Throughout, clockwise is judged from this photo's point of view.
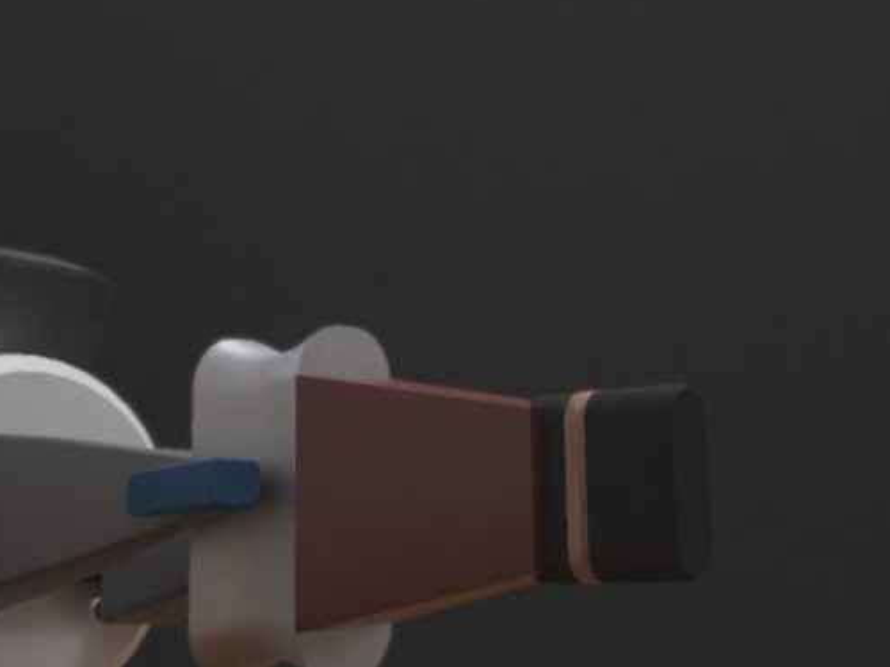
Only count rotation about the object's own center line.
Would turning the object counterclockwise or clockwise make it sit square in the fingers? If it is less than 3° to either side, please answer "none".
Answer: Clockwise

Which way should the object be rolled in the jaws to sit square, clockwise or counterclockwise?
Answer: Clockwise
